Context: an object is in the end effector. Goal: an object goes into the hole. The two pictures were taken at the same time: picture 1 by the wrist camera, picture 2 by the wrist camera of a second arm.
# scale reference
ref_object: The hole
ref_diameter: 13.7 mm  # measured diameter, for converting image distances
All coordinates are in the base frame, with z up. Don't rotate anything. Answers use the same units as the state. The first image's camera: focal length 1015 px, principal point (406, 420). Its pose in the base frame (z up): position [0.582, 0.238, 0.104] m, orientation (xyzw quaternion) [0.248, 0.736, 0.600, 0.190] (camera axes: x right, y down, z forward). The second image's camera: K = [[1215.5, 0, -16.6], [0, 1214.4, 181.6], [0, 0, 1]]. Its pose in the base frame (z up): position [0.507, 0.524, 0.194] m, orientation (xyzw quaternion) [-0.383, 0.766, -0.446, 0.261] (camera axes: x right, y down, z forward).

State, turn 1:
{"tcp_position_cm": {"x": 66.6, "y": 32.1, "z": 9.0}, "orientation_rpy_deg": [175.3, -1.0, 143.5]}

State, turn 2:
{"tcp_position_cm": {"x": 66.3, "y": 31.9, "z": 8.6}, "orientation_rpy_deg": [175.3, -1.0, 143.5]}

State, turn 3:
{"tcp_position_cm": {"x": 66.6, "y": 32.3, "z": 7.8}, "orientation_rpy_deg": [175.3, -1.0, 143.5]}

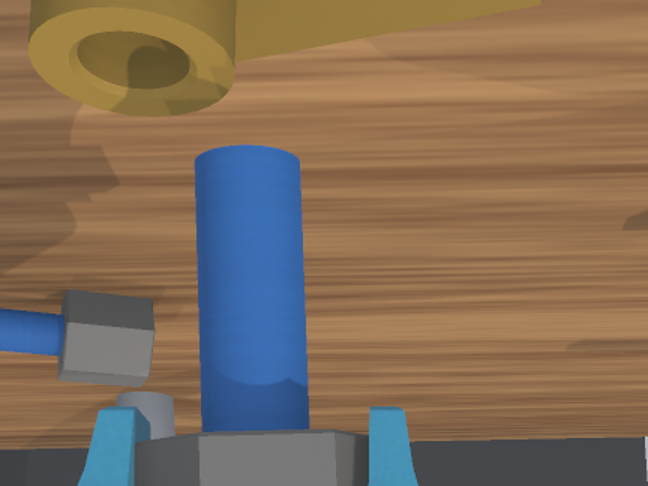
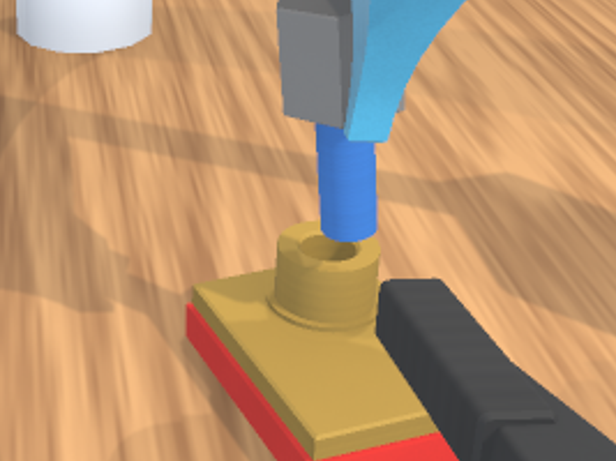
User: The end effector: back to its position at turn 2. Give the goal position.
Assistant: {"x": 66.3, "y": 31.9, "z": 8.6}
